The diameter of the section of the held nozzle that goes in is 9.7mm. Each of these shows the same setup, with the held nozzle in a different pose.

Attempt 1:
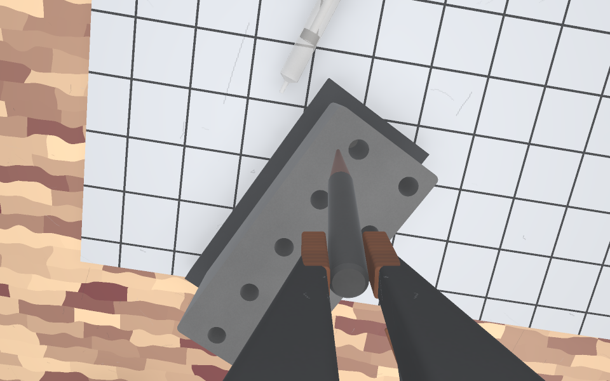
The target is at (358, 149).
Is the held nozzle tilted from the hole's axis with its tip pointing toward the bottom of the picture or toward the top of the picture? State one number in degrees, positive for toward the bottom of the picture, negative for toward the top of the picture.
-8
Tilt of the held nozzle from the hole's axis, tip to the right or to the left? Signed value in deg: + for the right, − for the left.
3
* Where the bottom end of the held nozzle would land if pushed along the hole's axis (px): (337, 150)

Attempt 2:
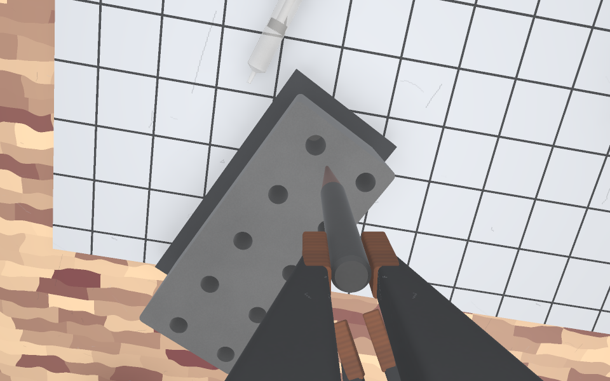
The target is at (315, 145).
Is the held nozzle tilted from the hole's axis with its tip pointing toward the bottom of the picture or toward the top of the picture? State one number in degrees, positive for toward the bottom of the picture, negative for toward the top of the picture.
0
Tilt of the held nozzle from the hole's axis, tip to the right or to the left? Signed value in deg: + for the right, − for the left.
0
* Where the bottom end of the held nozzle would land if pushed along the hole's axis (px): (326, 167)

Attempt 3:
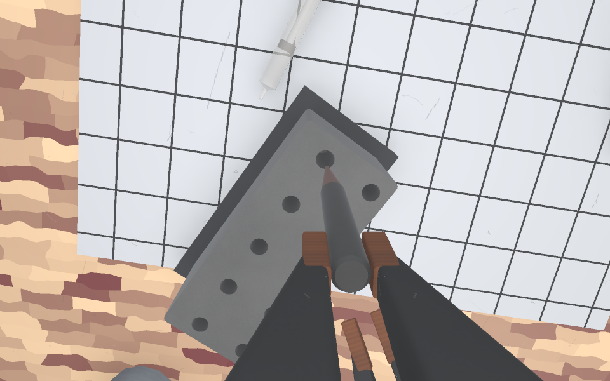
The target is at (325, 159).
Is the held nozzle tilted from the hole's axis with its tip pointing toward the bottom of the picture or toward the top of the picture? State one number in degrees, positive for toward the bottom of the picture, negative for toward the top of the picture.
0
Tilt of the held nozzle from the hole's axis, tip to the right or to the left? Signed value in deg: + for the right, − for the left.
0
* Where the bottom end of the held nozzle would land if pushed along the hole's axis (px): (325, 159)

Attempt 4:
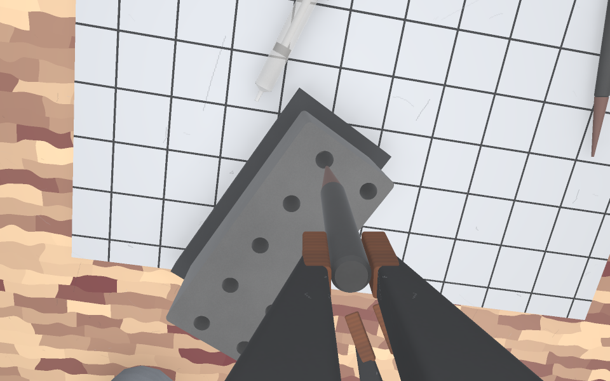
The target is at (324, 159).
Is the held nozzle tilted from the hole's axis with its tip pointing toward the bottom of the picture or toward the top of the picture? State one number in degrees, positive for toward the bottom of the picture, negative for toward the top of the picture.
0
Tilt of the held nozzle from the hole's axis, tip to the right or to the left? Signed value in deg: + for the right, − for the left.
3
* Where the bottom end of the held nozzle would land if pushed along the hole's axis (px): (322, 156)
